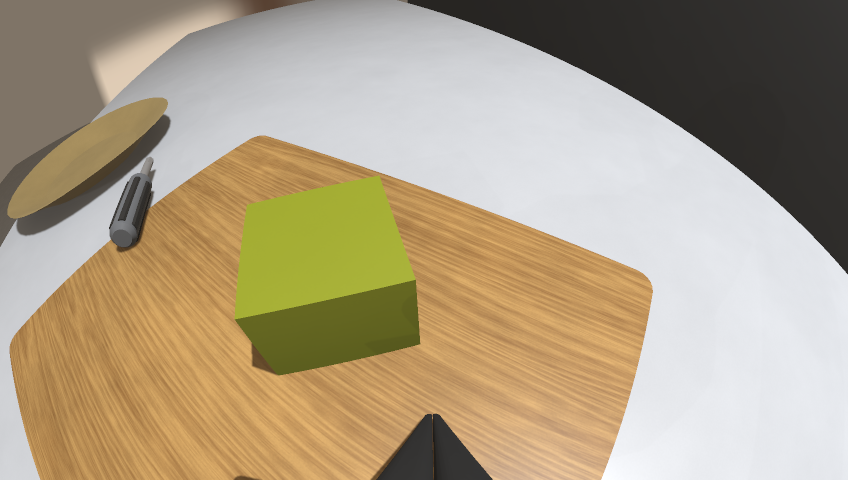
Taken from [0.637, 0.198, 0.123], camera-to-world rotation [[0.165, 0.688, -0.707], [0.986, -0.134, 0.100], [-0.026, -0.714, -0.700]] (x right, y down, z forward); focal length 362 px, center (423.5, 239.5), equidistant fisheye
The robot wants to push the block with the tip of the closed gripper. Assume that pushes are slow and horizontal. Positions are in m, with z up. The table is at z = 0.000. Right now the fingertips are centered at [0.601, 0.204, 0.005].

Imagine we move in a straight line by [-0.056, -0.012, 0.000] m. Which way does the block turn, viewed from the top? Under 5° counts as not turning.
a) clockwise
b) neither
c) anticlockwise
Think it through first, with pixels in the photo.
The push goes from [432, 418] to [378, 293].
In the photo, it goes mostly up.
The center of mass is at [327, 273]. Projected to the push's height, it's at [335, 295].
The push's line passes right of the center of mass.
Pushing up, right of the center of mass, turns it counterclockwise.
Answer: c

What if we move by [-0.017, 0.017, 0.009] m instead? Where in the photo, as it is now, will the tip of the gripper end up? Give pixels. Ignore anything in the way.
[471, 354]
